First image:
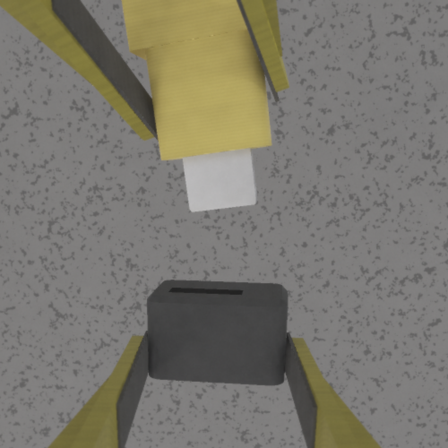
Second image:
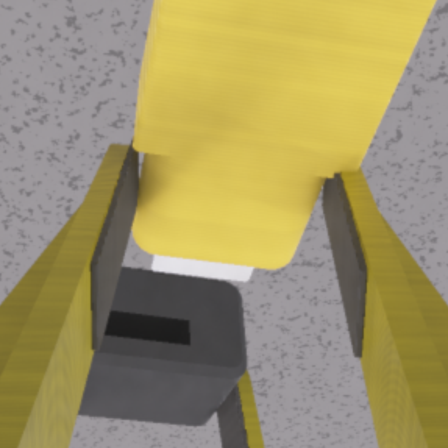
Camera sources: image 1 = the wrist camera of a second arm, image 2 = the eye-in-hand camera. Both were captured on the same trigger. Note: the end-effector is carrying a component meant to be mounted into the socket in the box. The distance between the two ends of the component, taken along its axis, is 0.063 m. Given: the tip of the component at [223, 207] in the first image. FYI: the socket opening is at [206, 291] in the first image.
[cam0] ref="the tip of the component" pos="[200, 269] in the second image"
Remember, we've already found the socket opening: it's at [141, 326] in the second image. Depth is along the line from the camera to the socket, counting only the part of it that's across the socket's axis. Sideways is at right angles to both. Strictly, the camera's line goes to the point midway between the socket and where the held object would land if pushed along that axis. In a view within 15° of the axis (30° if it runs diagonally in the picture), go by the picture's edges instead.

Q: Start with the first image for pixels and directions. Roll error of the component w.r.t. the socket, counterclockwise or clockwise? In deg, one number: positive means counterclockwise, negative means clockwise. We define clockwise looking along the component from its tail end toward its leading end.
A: -4
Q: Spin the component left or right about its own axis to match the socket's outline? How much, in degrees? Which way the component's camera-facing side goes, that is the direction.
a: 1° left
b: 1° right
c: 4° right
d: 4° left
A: c
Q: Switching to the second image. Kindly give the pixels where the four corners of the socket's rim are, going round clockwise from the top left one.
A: [90, 307], [189, 320], [190, 345], [90, 333]
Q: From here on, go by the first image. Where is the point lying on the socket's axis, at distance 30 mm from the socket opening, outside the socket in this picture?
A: [207, 148]
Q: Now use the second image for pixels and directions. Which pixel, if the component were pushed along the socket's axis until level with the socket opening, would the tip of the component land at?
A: [163, 330]
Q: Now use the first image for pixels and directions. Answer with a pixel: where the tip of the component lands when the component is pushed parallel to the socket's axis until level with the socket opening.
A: [222, 292]
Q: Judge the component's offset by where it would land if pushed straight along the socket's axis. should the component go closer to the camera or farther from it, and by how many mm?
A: farther from the camera, 1 mm
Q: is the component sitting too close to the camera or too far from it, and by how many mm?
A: too close to the camera, 1 mm
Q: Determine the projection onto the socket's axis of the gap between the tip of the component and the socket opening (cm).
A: 1.8
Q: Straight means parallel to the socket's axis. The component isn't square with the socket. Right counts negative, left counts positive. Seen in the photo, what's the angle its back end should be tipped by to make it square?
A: -8°
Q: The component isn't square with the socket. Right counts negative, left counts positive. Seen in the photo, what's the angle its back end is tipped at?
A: 8°
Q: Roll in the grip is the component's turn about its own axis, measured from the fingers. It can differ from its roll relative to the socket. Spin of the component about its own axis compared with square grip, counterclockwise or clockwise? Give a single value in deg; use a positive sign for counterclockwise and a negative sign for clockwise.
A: 1
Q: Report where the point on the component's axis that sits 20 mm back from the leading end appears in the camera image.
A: [211, 106]
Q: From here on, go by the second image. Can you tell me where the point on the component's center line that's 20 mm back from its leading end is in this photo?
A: [227, 182]
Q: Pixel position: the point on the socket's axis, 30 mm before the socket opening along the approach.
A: [201, 216]
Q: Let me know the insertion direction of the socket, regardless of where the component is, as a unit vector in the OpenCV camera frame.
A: [-0.33, 0.64, 0.69]
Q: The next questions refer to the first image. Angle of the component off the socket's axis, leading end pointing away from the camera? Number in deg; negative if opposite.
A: -2
